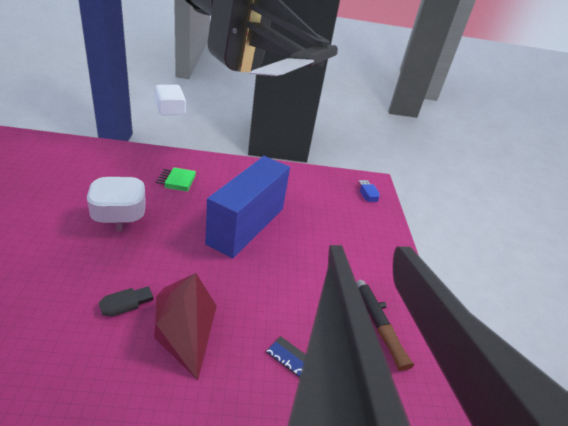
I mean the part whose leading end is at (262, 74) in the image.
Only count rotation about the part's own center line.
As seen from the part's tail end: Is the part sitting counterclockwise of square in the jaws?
No
